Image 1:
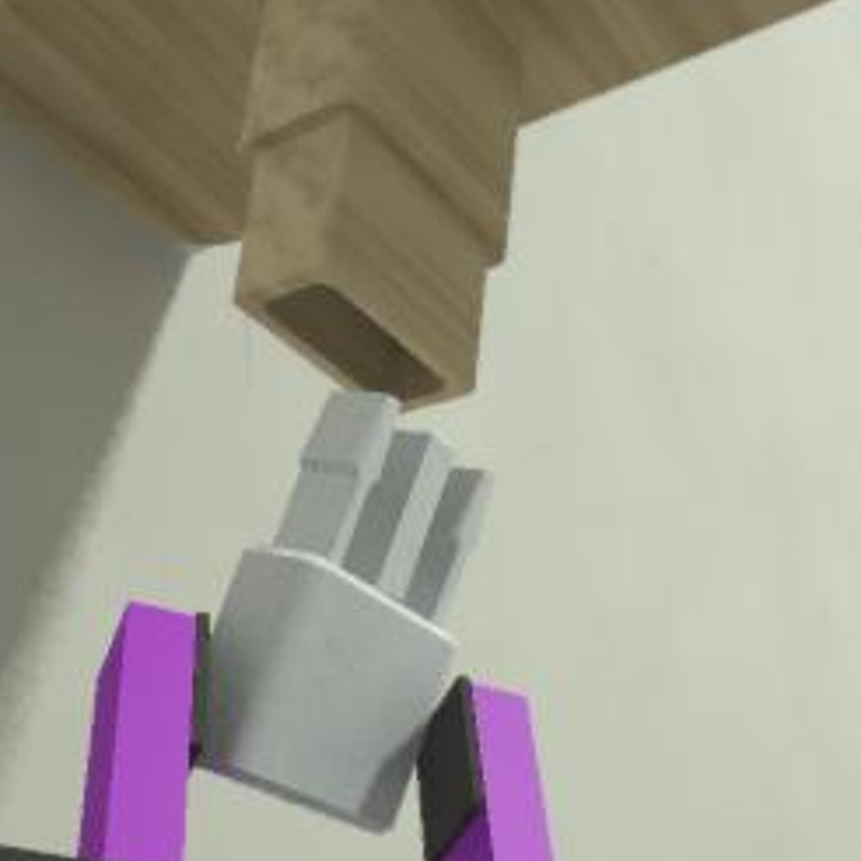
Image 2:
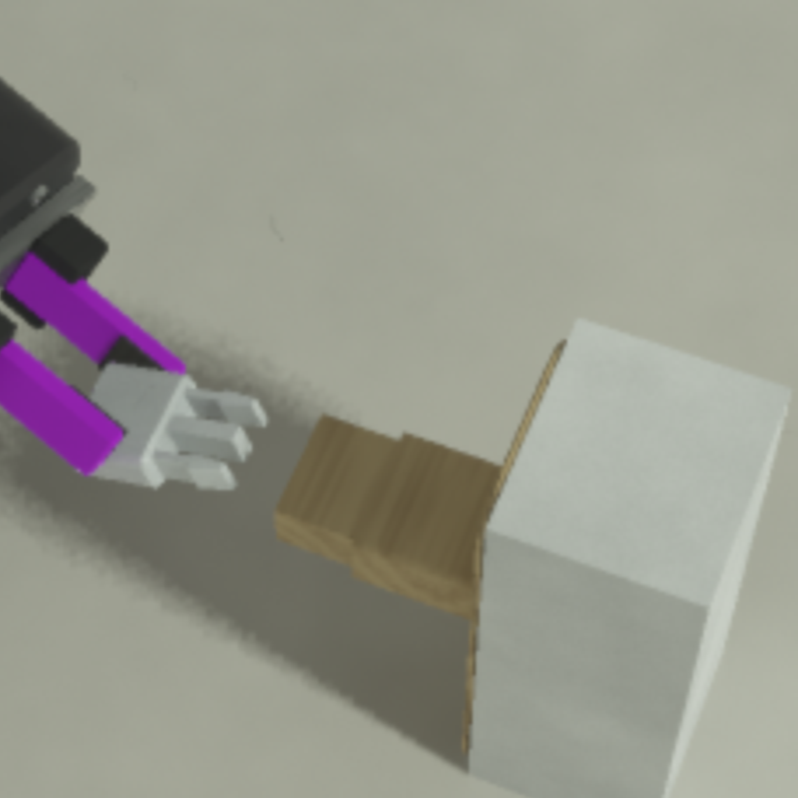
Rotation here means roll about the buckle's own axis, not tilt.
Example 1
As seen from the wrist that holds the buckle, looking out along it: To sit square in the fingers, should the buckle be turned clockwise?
No
